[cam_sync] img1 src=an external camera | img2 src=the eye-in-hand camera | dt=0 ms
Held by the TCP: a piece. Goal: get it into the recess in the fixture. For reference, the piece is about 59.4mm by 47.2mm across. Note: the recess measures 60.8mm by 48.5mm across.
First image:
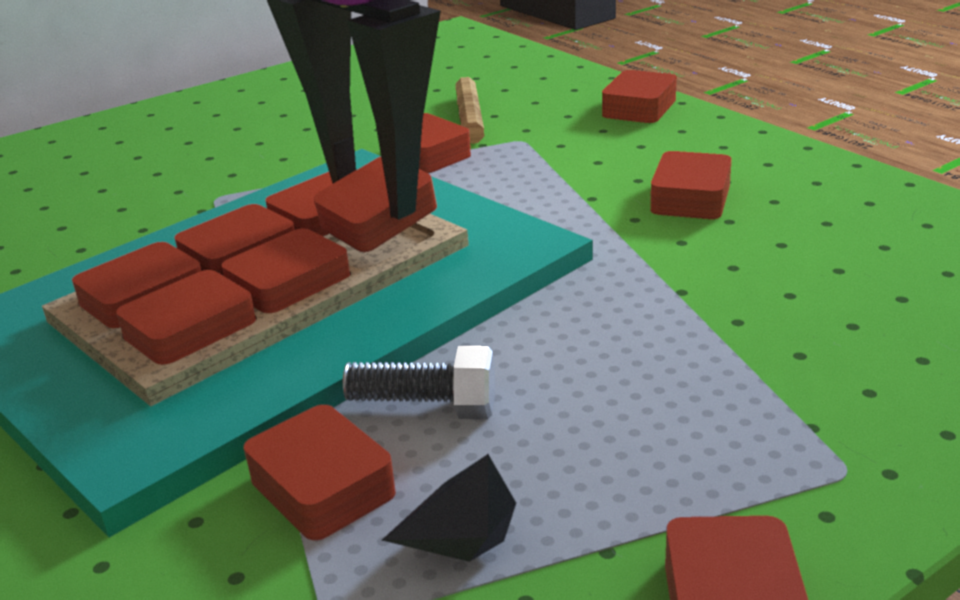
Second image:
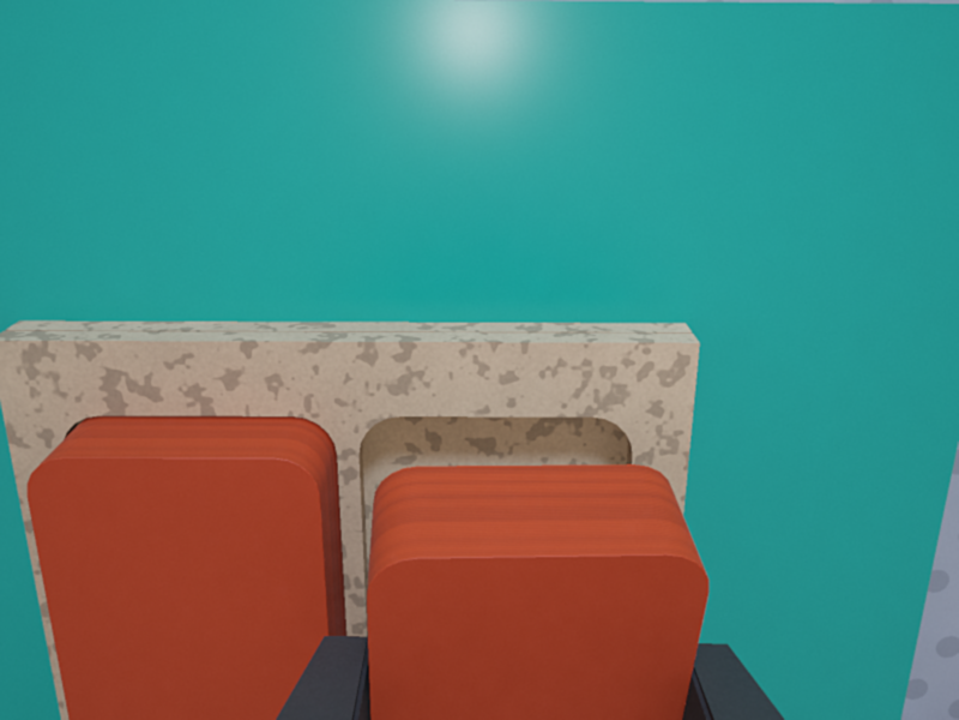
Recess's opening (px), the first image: (376, 239)
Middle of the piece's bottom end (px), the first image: (379, 216)
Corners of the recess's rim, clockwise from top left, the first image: (311, 245), (389, 210), (439, 233), (361, 271)
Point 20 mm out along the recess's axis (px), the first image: (372, 209)
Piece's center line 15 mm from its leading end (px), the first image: (374, 195)
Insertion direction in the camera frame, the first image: [0.06, 0.85, 0.52]
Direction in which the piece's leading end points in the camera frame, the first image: [0.13, 0.76, 0.63]
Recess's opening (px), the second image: (494, 566)
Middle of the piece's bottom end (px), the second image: (516, 609)
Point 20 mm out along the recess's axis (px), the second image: (497, 634)
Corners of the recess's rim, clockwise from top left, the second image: (357, 416), (635, 417), (615, 699), (369, 699)
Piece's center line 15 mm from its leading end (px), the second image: (525, 679)
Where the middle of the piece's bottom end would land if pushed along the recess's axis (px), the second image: (512, 557)
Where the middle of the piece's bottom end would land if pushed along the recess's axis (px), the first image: (382, 239)
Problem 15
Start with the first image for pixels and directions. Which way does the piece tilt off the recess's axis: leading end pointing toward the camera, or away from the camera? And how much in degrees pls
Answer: 8° away
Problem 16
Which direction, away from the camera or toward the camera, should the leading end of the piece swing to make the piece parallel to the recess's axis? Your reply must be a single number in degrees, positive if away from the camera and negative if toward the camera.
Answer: -8
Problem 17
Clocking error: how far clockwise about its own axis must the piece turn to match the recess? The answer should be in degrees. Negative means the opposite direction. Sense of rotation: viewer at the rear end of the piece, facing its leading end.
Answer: -1
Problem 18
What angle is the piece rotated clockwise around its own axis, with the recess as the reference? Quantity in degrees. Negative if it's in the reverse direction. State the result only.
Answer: +1
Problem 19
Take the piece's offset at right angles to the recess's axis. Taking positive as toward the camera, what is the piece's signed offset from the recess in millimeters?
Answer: +1.6 mm
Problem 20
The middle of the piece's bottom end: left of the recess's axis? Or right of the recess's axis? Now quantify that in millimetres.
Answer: 3.6 mm right
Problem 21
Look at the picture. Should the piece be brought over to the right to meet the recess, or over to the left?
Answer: left
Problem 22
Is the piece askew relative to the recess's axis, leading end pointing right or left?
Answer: Right
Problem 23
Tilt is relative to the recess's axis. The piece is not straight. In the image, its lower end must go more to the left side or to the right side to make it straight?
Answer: left
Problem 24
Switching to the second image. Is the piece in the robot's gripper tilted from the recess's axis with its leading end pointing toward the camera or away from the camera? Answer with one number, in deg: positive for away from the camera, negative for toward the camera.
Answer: -9
